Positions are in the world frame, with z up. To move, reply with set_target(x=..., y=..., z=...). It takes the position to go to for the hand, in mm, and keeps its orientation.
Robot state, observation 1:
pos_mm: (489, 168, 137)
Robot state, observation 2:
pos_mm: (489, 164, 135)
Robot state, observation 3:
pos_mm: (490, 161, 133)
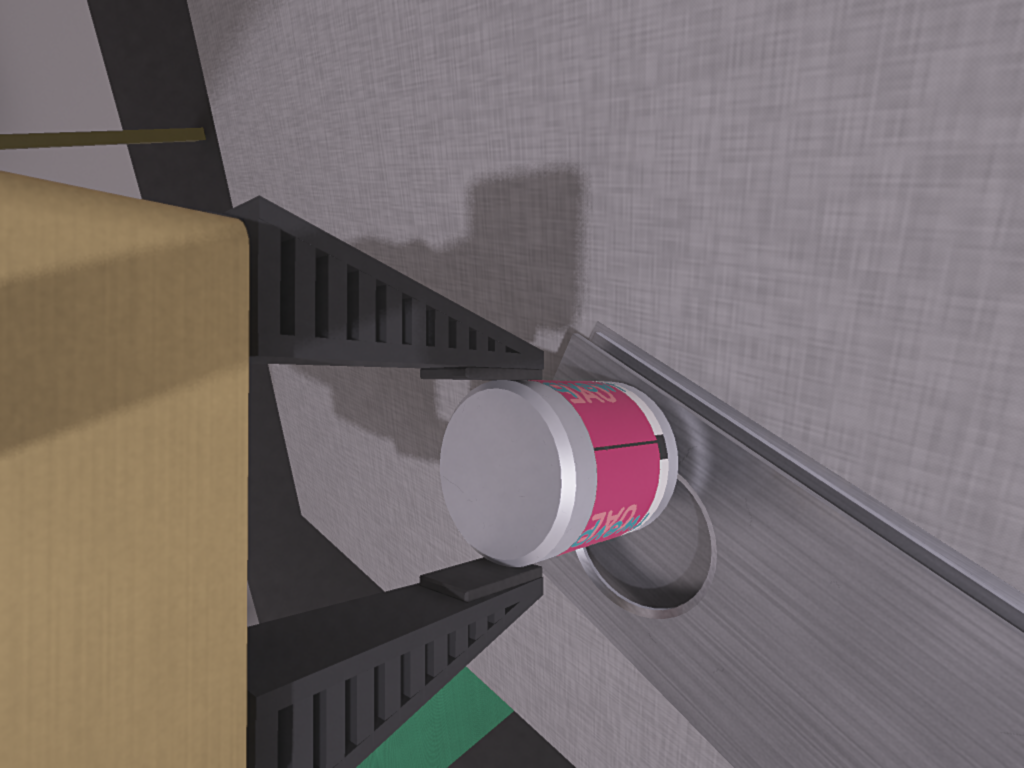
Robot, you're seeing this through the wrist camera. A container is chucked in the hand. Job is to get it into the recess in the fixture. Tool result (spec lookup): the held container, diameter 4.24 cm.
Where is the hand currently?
(490, 161, 133)
